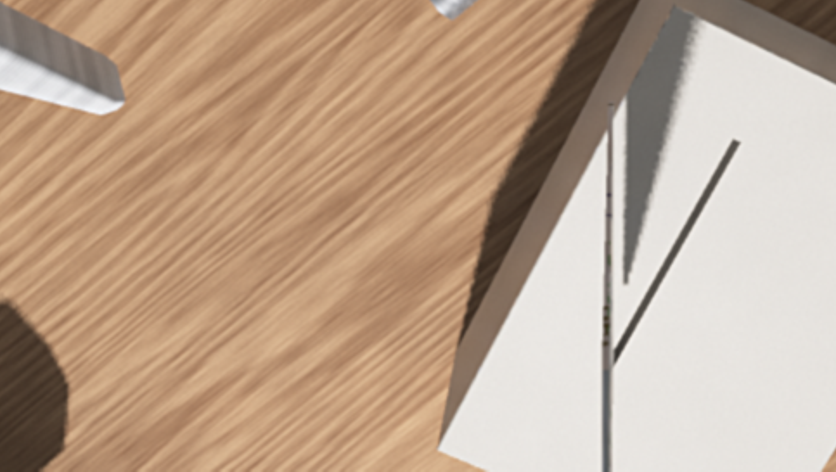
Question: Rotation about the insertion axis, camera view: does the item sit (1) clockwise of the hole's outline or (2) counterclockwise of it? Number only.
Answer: 2
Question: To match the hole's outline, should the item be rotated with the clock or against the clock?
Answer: with
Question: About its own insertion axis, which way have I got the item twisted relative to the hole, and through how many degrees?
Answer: Counterclockwise, through 26.8 degrees.
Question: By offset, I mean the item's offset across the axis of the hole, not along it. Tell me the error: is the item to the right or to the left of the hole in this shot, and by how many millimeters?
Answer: To the left, 10.9 millimeters
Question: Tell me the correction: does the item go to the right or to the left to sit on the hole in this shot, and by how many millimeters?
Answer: To the right, 10.9 millimeters
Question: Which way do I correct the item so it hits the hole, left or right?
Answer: right
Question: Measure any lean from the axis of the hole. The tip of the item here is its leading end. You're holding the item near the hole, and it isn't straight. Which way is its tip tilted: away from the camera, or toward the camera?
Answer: toward
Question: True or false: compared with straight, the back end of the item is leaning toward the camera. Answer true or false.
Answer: false
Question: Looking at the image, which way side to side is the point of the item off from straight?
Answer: Right
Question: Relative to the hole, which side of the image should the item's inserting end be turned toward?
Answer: Left
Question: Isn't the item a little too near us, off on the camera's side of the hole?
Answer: Yes
